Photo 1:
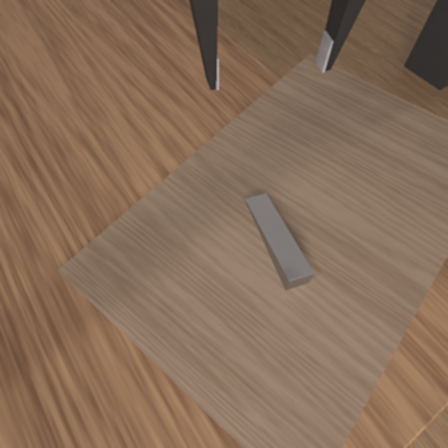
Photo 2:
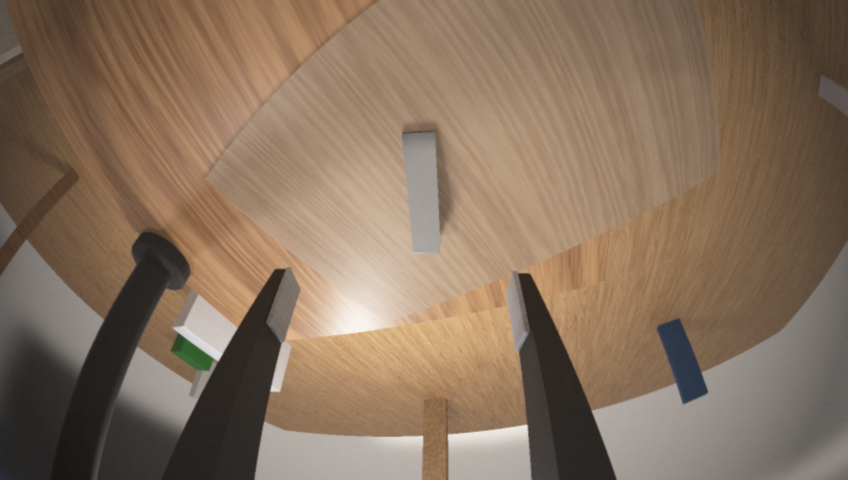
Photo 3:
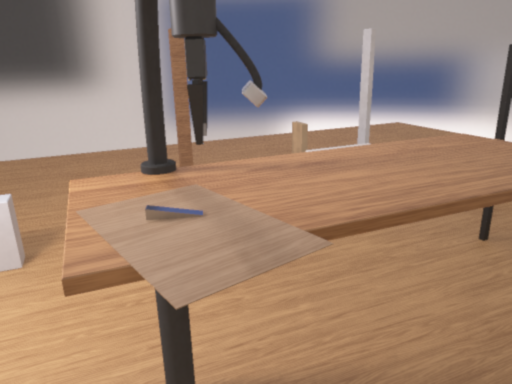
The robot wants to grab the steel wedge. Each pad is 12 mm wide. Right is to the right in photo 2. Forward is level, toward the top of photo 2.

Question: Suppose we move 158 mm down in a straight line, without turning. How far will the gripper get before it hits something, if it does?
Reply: About 137 mm
